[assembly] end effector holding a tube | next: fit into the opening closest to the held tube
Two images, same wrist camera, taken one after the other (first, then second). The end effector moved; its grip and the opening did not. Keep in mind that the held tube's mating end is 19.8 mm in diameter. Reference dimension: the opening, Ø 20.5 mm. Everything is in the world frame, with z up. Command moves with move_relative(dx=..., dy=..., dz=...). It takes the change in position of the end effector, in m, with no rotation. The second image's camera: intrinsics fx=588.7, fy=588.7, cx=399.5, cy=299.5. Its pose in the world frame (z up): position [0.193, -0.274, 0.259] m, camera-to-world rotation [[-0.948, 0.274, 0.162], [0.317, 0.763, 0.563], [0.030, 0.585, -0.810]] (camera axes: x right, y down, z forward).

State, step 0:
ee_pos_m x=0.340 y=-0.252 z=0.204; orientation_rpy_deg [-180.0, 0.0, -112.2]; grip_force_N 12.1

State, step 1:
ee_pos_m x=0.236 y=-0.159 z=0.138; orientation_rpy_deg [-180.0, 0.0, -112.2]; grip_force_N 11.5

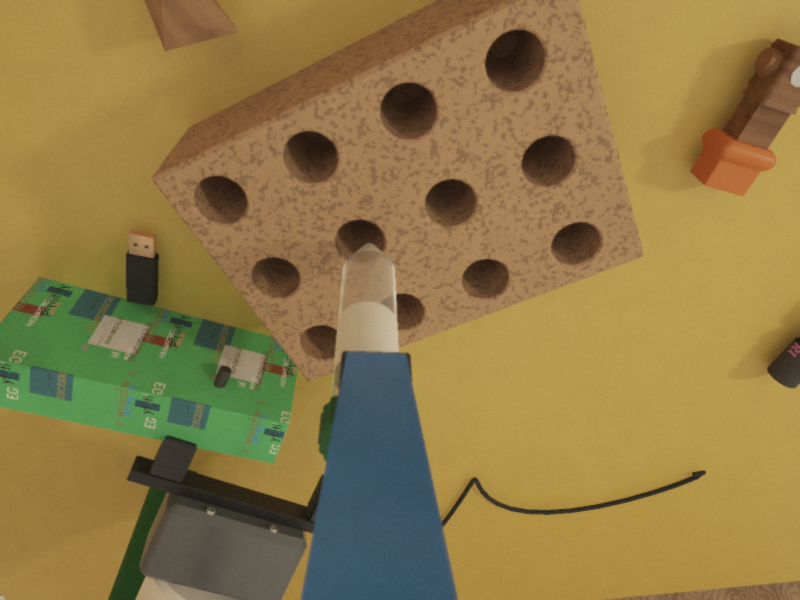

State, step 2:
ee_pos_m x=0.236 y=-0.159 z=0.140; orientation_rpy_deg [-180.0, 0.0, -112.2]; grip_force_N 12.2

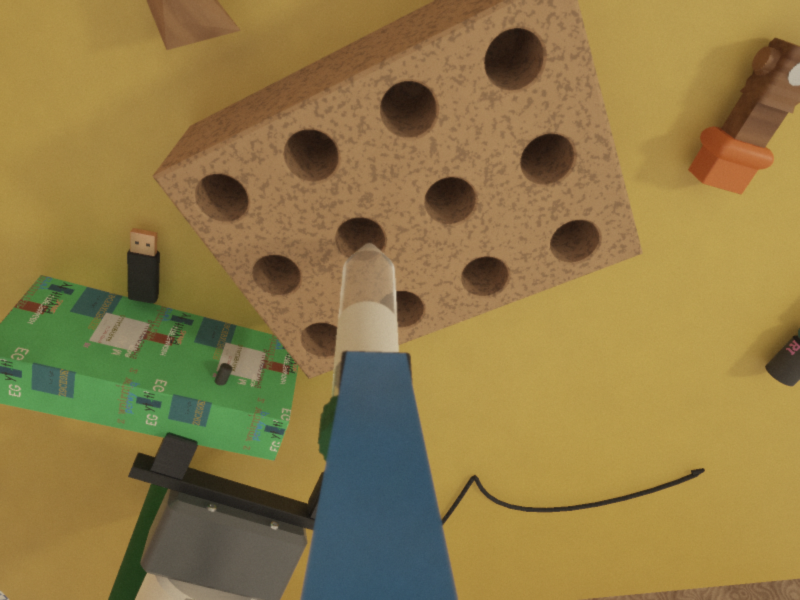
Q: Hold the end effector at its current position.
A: move_relative(dx=0.000, dy=0.000, dz=0.000)
